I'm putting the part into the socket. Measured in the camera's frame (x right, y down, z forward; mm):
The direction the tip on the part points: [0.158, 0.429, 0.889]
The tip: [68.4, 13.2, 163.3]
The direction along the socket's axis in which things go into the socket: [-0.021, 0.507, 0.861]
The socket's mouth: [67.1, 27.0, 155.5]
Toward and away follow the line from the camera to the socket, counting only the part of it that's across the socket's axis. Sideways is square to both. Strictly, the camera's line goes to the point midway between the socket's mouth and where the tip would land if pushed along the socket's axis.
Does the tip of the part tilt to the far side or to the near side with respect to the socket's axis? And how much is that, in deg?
Far side, 11 deg

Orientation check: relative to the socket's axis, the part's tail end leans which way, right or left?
Left

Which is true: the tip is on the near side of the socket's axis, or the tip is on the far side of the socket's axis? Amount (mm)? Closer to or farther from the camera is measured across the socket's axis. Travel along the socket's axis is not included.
Far side, 11.5 mm

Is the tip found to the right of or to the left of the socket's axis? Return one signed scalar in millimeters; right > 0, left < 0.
-10.9
